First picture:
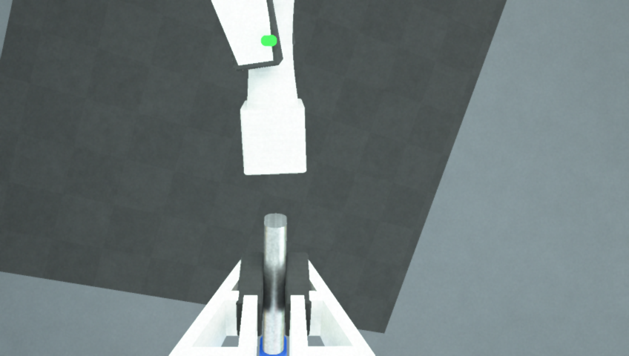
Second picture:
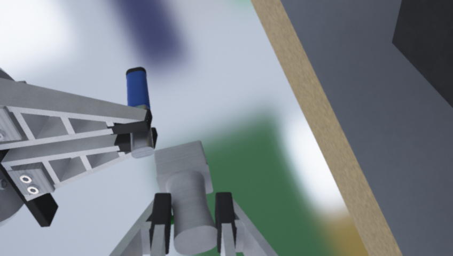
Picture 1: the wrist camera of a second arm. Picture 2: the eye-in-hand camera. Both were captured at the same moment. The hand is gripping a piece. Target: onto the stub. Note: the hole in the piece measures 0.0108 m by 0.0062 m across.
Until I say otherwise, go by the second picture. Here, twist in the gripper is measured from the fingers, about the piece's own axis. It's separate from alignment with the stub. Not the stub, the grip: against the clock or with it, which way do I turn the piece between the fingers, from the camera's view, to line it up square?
with
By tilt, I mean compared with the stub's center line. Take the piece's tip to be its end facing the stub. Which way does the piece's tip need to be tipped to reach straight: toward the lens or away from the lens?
Toward the lens, by 3°.
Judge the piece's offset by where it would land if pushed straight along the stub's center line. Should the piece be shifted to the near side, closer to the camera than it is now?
No
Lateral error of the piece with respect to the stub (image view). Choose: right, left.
Right
